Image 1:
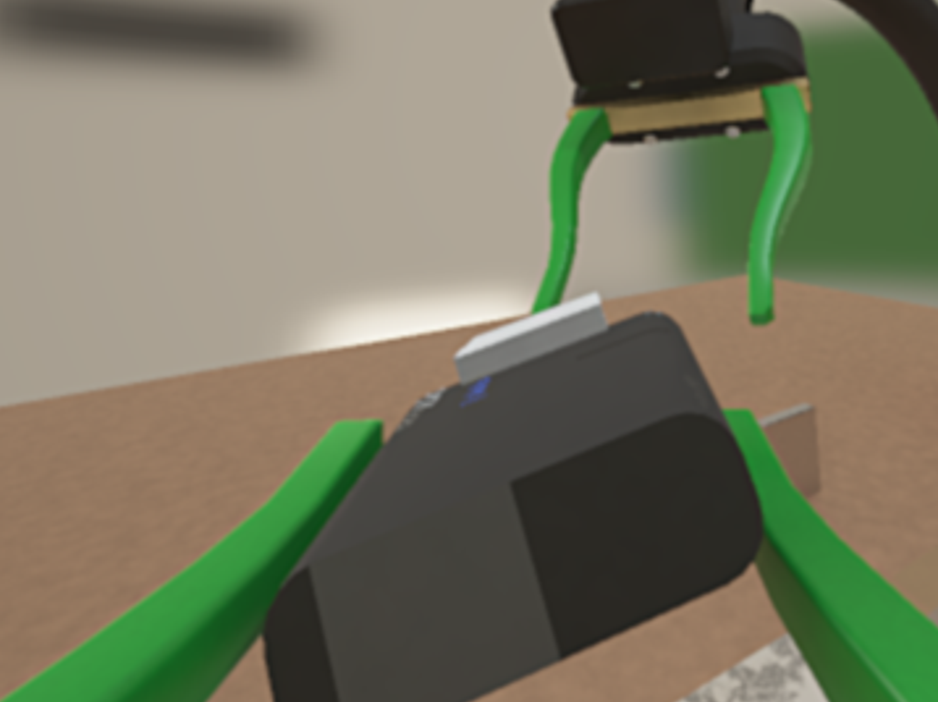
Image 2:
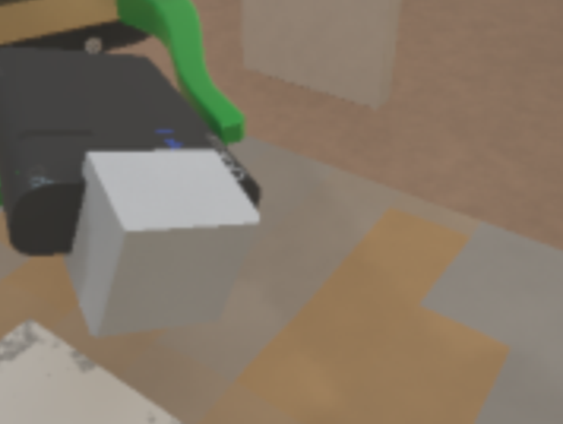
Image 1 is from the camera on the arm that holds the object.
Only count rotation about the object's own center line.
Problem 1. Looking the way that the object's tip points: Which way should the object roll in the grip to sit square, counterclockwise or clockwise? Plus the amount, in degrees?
19° clockwise
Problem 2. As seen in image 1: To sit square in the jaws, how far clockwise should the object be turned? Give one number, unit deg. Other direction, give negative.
+19
